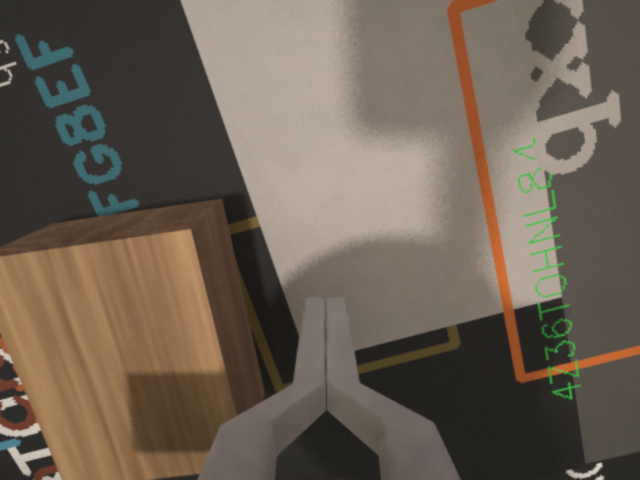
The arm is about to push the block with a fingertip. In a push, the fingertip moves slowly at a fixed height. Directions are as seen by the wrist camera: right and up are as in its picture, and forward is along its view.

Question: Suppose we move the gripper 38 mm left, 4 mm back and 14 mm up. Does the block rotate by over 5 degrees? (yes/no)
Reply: yes

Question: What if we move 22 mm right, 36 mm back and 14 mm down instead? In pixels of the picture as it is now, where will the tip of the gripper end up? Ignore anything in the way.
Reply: (448, 428)
